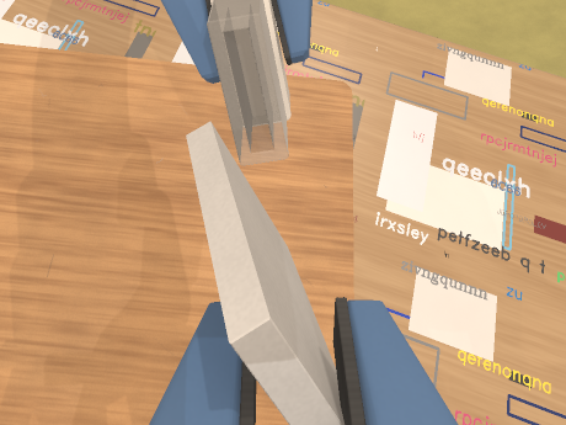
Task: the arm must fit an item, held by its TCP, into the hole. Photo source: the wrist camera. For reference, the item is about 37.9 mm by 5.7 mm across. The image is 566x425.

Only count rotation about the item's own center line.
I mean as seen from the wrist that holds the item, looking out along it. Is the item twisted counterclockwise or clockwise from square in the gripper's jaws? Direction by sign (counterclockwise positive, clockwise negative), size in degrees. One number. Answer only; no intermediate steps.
26

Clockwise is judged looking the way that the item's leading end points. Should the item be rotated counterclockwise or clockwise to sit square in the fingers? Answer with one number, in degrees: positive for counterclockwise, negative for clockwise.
-26
